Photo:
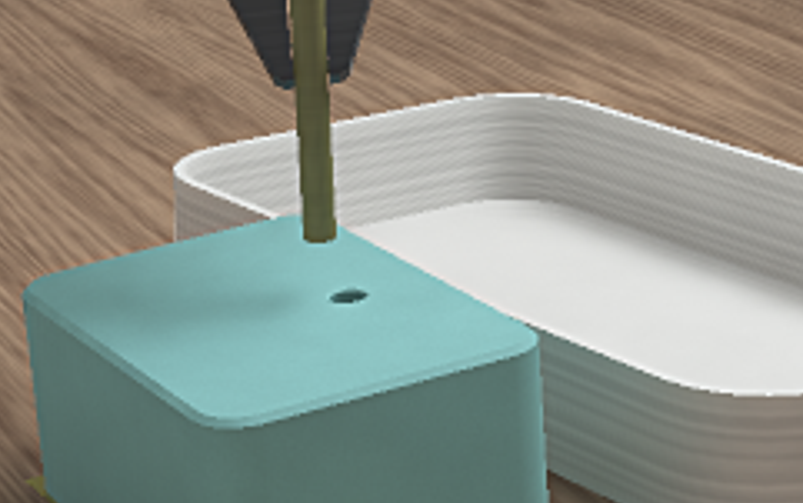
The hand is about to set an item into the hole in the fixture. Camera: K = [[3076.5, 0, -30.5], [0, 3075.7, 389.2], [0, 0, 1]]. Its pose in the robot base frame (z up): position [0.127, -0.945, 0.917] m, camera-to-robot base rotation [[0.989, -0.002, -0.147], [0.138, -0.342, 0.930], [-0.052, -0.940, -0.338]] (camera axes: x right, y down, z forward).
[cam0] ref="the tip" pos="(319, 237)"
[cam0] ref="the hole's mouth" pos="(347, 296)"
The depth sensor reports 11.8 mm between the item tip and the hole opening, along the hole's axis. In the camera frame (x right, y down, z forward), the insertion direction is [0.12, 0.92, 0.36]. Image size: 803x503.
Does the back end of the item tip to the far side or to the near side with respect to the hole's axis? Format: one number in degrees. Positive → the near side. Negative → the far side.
0

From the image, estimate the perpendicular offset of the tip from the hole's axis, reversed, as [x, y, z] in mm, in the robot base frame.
[4.3, -1.3, 0.2]

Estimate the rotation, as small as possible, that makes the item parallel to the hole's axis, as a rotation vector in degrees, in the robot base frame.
[0, -2, 0]

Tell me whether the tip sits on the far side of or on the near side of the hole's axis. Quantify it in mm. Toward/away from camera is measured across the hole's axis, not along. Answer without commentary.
far side, 1.5 mm

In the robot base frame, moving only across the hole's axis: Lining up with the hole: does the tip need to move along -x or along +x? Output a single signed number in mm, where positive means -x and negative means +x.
-4.3

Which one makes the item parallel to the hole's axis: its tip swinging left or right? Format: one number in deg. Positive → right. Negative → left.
+2

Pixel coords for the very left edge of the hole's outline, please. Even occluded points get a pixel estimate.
(328, 297)

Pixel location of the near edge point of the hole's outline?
(347, 302)

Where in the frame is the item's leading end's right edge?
(336, 236)

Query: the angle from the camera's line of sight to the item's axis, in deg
71°

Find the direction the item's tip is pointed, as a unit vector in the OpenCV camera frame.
[0.09, 0.93, 0.36]

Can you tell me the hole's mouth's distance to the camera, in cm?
59.8 cm

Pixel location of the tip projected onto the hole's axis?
(342, 238)

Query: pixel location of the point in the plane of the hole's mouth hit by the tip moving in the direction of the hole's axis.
(324, 295)

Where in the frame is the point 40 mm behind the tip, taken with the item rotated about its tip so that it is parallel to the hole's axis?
(302, 36)

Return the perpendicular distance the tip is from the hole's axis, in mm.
4.5 mm
